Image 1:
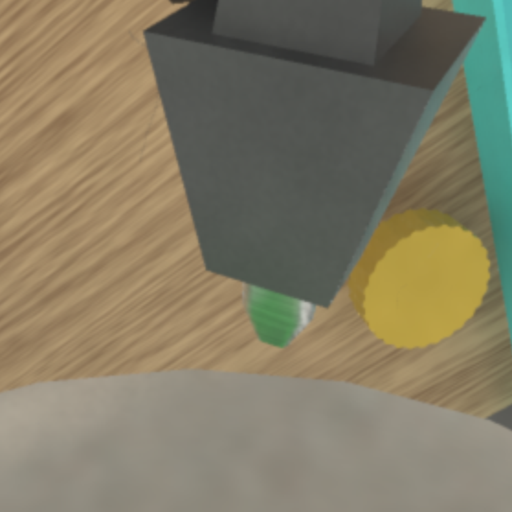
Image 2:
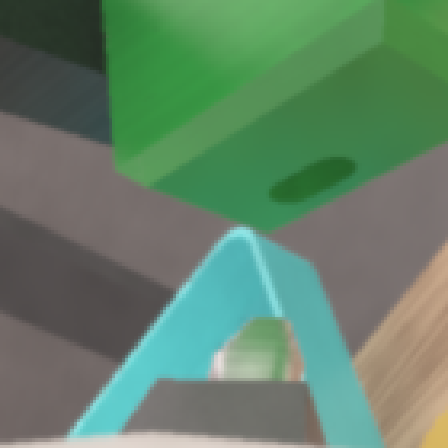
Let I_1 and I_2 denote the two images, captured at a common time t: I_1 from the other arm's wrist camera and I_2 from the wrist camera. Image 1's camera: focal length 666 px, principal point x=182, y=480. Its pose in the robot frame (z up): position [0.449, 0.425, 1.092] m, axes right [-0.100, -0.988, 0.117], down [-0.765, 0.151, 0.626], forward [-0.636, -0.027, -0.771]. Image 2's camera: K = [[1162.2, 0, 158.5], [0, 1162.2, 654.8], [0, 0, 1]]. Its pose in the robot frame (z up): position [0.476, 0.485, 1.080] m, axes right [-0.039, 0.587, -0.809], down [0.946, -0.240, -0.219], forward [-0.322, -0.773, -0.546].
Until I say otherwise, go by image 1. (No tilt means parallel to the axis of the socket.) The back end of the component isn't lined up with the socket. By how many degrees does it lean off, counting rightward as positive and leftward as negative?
+3°
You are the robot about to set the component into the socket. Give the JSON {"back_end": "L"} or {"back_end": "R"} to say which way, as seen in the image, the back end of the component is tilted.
{"back_end": "R"}
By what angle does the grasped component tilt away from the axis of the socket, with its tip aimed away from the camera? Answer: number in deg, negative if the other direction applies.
24
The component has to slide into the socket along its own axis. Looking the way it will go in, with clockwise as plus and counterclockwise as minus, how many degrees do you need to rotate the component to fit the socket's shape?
-27°
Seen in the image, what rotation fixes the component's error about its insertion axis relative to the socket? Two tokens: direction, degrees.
anticlockwise 27
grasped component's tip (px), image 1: x=272, y=339
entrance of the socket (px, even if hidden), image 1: x=218, y=427
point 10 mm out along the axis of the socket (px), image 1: x=220, y=357
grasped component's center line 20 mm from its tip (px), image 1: x=294, y=192
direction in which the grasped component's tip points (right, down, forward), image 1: [-0.02, 0.64, 0.77]
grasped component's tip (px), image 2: x=269, y=324
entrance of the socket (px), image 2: x=311, y=181
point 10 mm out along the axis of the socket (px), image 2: x=320, y=278
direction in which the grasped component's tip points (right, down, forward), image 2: [0.25, -0.90, 0.35]
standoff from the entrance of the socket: 12 mm
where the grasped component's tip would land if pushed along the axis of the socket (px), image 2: x=259, y=209
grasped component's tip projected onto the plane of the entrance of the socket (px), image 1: x=268, y=427
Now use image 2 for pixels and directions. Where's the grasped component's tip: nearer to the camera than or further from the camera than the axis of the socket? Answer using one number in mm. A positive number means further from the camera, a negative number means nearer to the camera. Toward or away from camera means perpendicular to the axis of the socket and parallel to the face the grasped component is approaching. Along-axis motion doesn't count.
4
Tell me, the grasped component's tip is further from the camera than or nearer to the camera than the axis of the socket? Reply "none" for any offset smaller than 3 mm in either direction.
further
